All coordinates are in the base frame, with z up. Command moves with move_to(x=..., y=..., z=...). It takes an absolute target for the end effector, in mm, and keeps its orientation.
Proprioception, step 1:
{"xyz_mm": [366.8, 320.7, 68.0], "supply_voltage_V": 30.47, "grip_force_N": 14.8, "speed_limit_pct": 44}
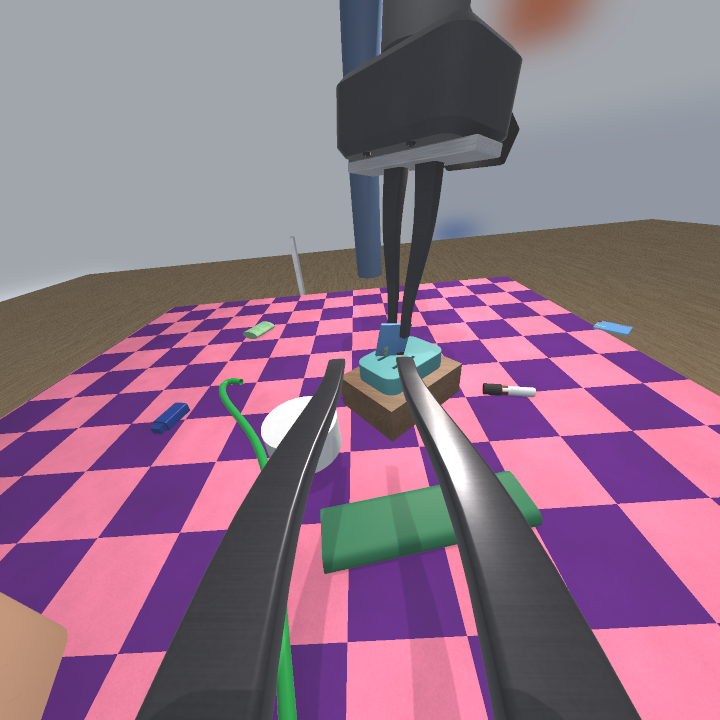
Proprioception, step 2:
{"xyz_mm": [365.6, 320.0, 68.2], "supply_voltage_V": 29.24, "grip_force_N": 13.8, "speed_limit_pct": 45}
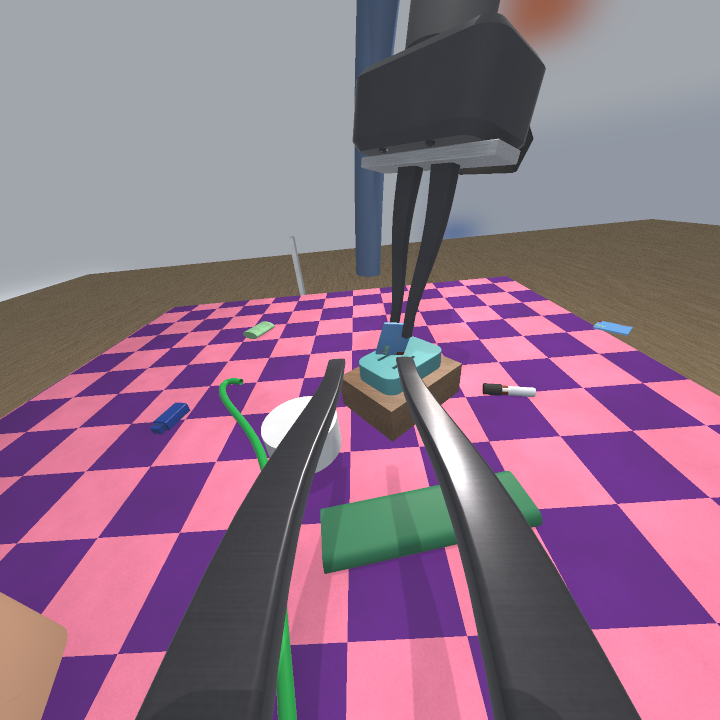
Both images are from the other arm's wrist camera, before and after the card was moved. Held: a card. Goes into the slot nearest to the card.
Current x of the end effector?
365.6 mm
